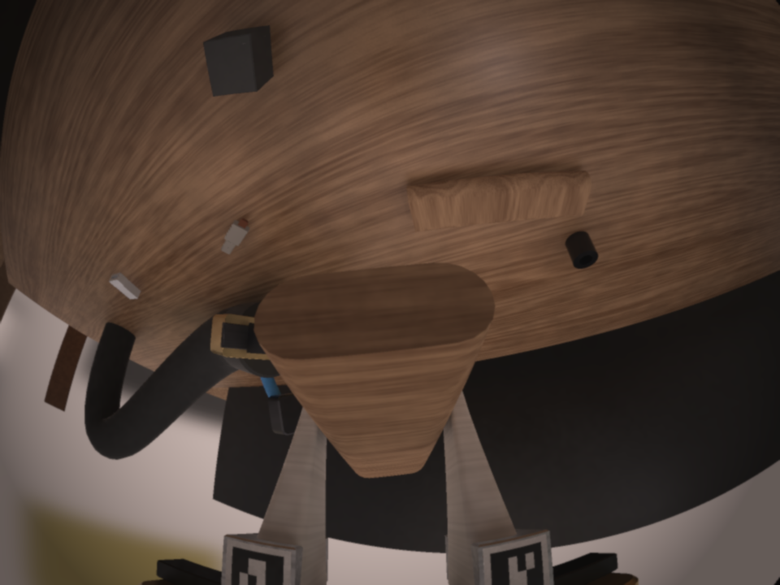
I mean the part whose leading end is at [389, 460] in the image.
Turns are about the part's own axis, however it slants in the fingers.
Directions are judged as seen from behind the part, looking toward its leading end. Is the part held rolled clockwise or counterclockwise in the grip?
Counterclockwise
